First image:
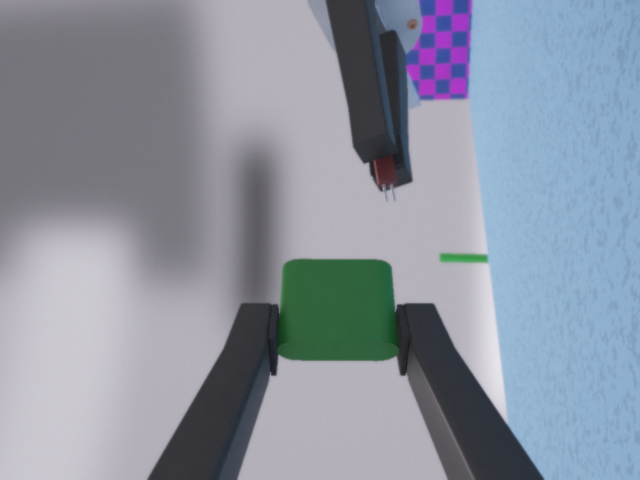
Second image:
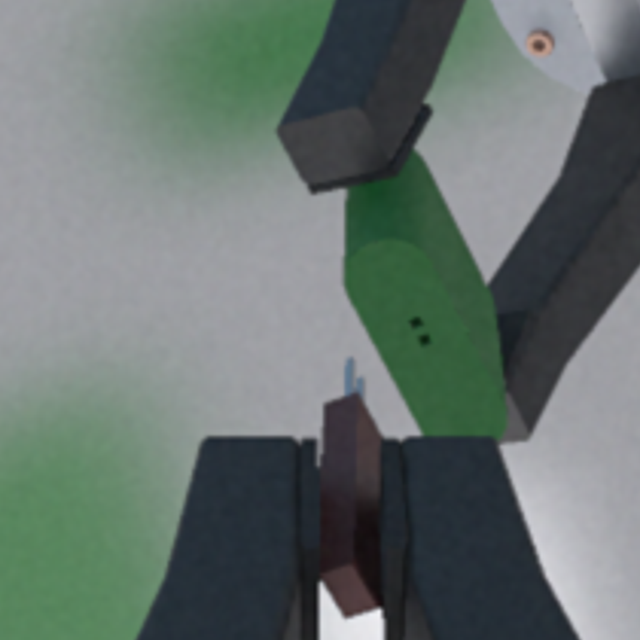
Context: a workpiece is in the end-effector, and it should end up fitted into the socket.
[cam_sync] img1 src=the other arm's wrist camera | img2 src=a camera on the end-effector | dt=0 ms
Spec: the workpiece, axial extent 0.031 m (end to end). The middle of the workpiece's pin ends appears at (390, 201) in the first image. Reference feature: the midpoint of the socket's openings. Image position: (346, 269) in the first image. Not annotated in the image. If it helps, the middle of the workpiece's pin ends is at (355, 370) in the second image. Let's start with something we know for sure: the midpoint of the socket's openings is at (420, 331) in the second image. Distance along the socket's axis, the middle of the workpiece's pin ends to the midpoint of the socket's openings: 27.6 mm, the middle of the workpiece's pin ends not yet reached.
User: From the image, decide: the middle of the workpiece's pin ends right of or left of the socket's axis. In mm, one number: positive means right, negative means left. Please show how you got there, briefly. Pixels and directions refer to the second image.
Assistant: Leading end at (355, 370), socket at (420, 331)
Gap along the axis ≈ 27.6 mm
Pushed straight in, it lands at (357, 235)
Its miss has a component of 61.2 px left
Scale that way ≈ 8.84 px/mm
Offset = 61.2 / 8.84 = 6.9 mm
Answer: -6.9

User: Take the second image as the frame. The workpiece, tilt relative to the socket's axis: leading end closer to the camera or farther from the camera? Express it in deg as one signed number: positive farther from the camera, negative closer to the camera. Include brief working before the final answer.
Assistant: Leading end at (355, 370)
30 mm back along its center line: (349, 587)
If it were straight, that would be at (353, 569)
The difference has a component of 18.6 px farther from the camera
At about 9.51 px/mm, that's 18.6 / 9.51 = 2.0 mm
Its tail end leans asin(2.0 / 30) = 4° that way, so its leading end points closer to the camera
Answer: -4

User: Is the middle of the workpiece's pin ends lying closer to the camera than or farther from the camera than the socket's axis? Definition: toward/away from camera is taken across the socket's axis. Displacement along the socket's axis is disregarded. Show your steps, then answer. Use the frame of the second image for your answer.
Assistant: The second image: leading end at (355, 370), socket at (420, 331)
The first image: leading end at (390, 201), socket at (346, 269)
Let g be the gap along the axis, d the offset away from the second image's camera, and s the offset to the right in the second image
s ≈ -6.9 mm
In the second image it looks 3.5 mm out along the axis: 0.53 g + 0.85 d + 0.03 s = 3.5
In the first image it looks 21.2 mm out along the axis: 0.81 g - 0.21 d + 0.55 s = 21.2
Solving: g = 27.5 mm, d = -12.8 mm
Answer: Closer

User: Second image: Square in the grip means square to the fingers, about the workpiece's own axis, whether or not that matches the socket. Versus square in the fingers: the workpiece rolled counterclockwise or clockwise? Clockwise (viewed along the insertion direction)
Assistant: Counterclockwise
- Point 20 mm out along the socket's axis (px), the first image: (345, 216)
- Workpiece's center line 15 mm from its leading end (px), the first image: (384, 169)
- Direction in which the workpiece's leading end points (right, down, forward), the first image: [0.04, 0.75, -0.66]
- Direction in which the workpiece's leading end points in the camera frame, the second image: [0.04, -0.52, 0.85]
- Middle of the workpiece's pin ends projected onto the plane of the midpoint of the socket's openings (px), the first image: (397, 271)

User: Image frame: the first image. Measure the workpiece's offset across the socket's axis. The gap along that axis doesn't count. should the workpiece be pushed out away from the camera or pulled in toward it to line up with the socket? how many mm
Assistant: pulled in toward the camera, 2.7 mm

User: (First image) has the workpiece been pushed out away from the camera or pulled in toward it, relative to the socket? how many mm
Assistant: pushed out away from the camera, 2.7 mm
